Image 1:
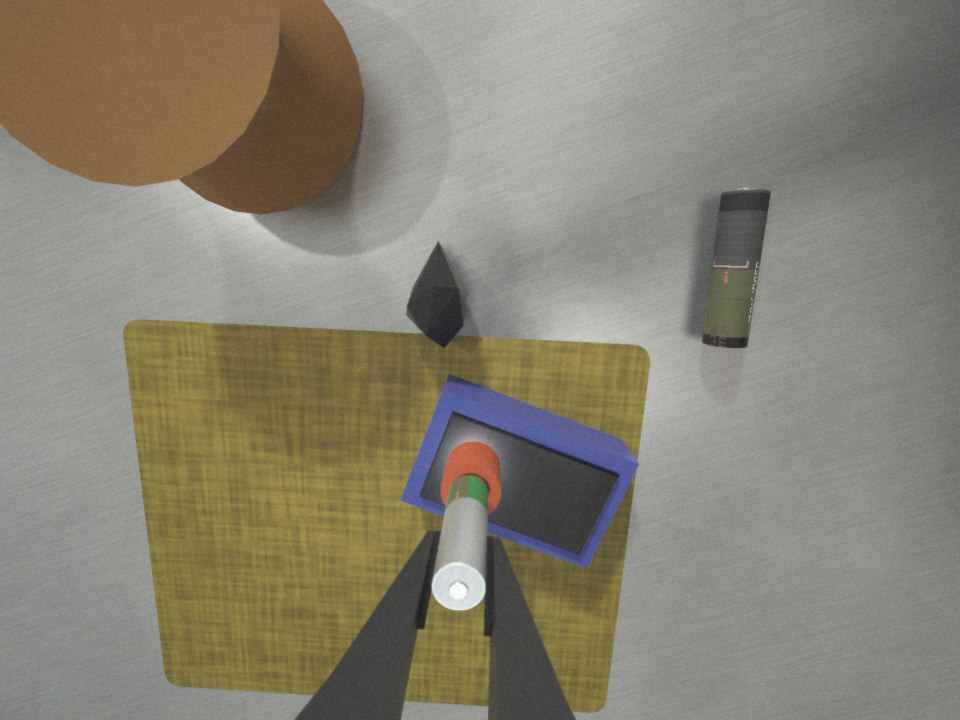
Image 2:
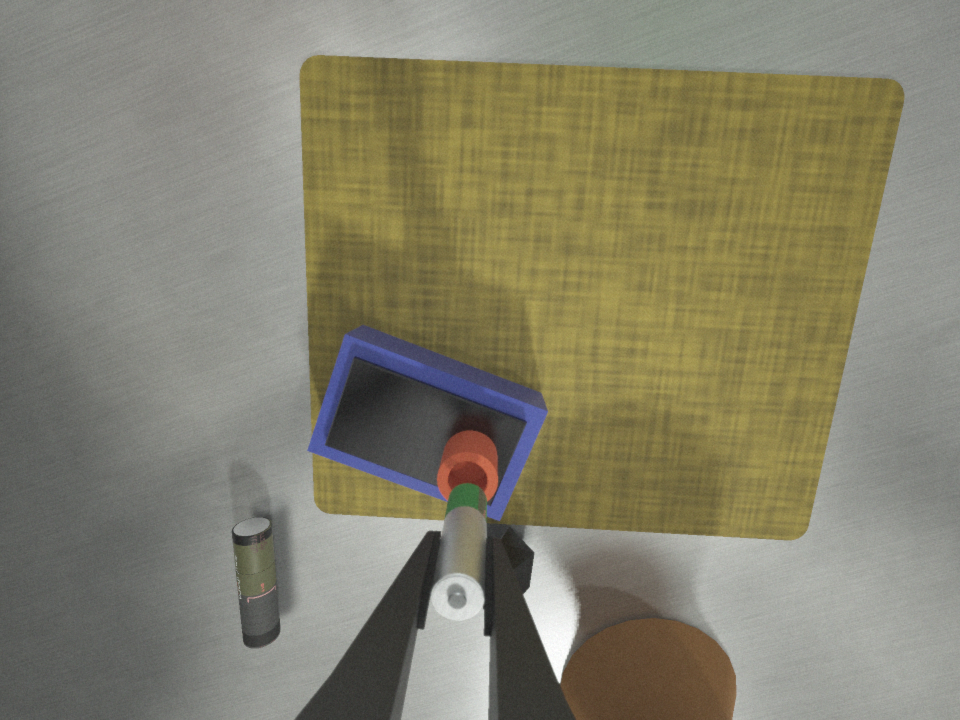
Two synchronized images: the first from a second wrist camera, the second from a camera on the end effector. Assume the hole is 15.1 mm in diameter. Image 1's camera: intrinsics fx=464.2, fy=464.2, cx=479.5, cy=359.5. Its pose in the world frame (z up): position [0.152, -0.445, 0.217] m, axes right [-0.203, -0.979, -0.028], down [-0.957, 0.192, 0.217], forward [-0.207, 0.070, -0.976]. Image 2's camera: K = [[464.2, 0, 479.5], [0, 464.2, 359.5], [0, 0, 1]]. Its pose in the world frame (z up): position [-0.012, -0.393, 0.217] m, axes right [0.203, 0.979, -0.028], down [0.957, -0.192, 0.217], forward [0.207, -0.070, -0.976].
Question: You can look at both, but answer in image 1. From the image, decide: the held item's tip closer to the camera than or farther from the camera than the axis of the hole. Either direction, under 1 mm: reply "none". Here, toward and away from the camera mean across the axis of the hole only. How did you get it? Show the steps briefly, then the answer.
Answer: Image 1: tip at x=468, y=492, hole at x=470, y=492
Image 2: tip at x=467, y=500, hole at x=467, y=480
Let g be the gap along the axis, d the offset away from image 1's camera, and s the offset to the right in image 1
s ≈ -0.9 mm
In image 1 it looks 0.3 mm out along the axis: 0.48 g + 0.88 d = 0.3
In image 2 it looks 7.1 mm out along the axis: 0.46 g - 0.89 d + 0.01 s = 7.1
Solving: g = 7.8 mm, d = -3.9 mm
So: Closer
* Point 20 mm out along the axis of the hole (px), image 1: x=468, y=520
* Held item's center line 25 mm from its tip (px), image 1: x=464, y=532
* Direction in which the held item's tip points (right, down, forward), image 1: [0.03, -0.22, 0.98]
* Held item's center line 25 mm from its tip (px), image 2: x=463, y=541
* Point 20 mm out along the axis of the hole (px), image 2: x=464, y=508
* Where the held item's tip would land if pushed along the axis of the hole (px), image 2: x=468, y=490
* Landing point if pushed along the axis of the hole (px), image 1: x=469, y=482
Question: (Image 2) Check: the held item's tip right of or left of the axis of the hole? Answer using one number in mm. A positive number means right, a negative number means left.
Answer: 0.9
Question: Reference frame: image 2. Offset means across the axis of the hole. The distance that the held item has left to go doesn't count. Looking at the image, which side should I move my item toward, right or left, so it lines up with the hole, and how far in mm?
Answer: Left, 0.9 mm
